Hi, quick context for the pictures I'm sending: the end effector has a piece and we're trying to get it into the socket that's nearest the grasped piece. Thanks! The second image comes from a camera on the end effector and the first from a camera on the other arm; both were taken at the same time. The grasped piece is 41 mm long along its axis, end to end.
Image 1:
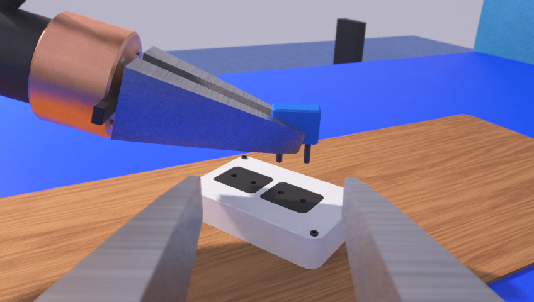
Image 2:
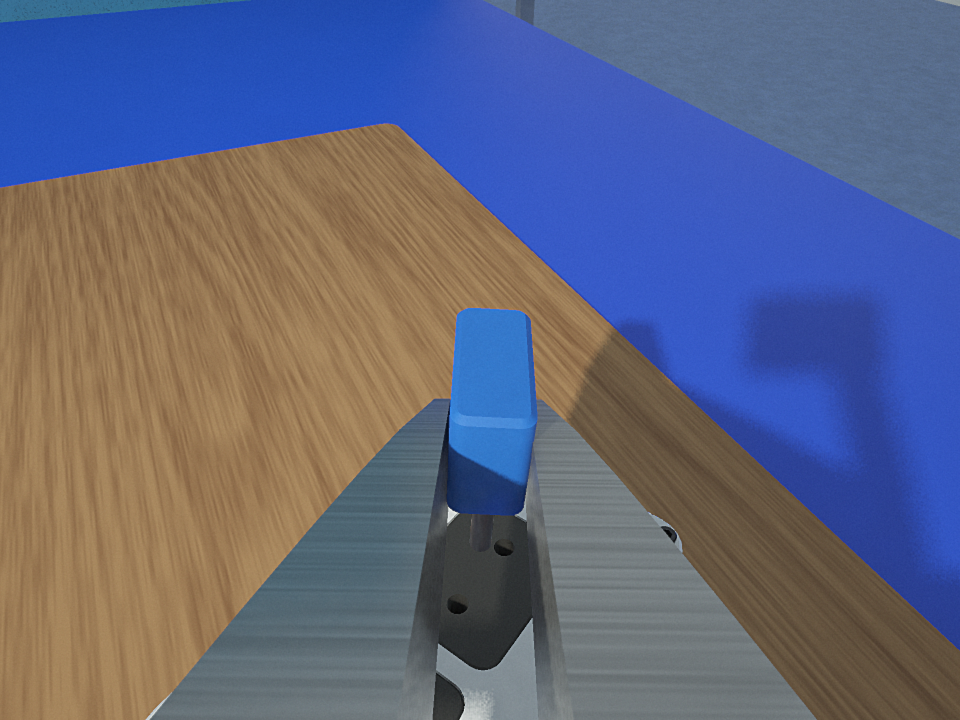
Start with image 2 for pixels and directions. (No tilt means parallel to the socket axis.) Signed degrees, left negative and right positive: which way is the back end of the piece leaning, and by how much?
+2°
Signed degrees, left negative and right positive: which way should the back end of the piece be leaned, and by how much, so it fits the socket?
-2°
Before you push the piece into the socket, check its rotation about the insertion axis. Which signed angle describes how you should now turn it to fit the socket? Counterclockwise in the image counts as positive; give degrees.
-35°
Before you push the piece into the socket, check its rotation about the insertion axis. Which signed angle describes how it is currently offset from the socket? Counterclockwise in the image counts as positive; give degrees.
+35°
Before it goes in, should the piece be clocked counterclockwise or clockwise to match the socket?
clockwise
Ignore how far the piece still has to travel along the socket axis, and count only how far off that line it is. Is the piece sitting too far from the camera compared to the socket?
No
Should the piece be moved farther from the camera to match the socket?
Yes
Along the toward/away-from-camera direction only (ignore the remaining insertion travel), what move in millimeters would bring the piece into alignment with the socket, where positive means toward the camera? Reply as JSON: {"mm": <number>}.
{"mm": -0.9}
